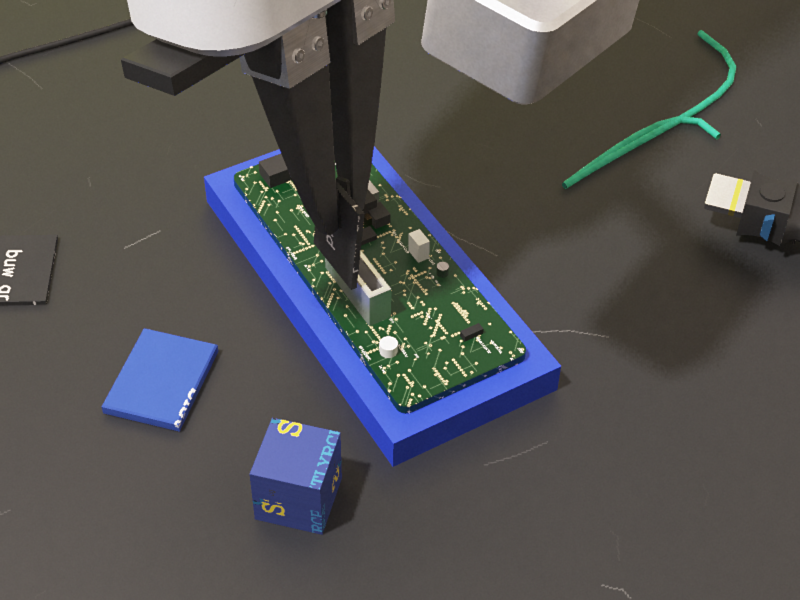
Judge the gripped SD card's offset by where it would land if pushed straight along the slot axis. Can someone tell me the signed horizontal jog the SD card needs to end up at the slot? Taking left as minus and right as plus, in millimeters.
+7 mm

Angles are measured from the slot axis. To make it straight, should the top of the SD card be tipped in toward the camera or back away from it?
It should be tipped 2 degrees in toward the camera.

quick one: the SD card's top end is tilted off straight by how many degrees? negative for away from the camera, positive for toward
-2°

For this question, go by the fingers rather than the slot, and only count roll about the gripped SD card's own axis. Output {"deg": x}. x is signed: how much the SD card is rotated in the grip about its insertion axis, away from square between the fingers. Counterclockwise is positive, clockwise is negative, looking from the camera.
{"deg": -20}

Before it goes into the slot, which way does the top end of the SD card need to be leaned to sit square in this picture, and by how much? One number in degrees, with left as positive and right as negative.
5°

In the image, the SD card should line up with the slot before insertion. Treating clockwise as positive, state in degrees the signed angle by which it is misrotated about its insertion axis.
-2°

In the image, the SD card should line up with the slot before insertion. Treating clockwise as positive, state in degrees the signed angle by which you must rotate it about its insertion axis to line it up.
+2°

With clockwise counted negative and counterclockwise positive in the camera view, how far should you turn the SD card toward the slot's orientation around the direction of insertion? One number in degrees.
-2°

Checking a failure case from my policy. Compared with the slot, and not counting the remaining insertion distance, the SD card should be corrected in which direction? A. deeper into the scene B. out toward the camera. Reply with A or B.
A

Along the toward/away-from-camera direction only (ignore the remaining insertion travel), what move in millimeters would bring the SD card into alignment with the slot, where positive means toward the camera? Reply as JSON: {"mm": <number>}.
{"mm": -1}

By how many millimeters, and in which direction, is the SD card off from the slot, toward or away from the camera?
1 mm toward the camera
